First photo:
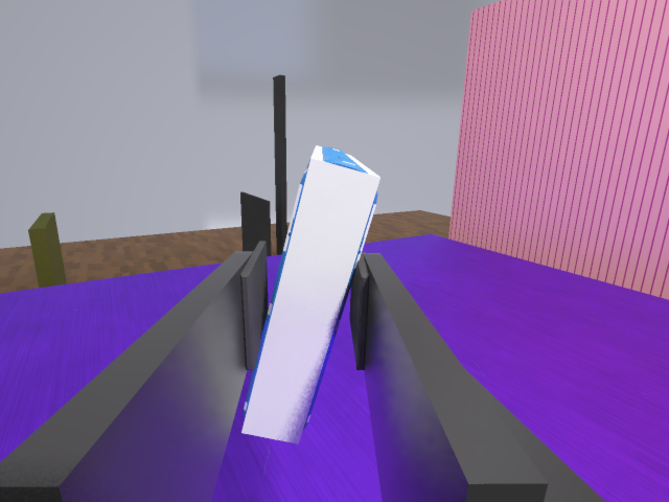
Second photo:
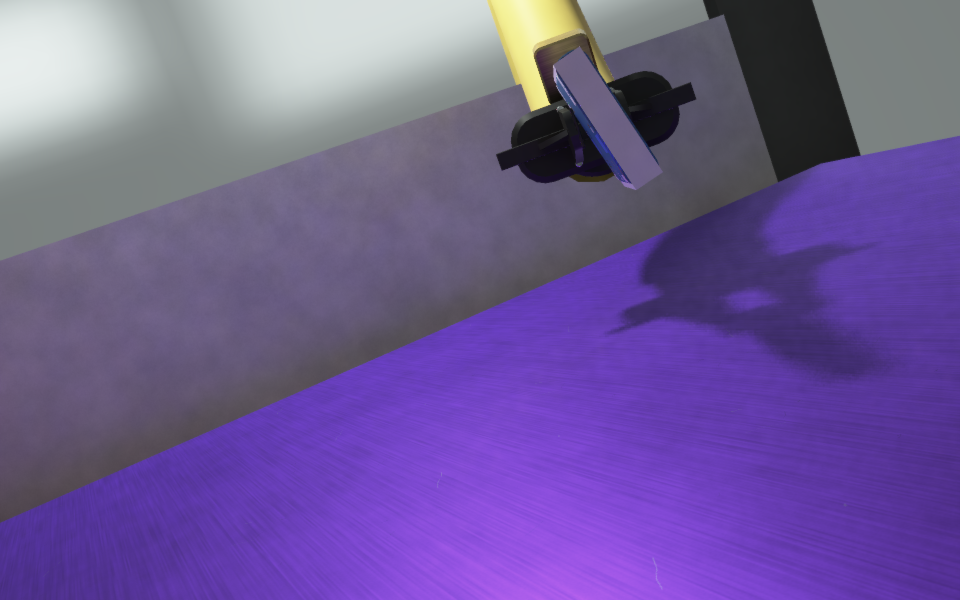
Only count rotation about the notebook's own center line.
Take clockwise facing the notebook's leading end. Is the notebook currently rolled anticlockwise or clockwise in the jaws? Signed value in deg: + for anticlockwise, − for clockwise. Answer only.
14
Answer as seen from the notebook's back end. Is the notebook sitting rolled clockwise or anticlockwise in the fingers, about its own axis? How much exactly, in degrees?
14° clockwise
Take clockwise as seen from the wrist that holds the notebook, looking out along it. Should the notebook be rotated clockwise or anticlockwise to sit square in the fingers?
anticlockwise
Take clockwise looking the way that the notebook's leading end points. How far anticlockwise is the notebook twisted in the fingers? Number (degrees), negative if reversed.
-14
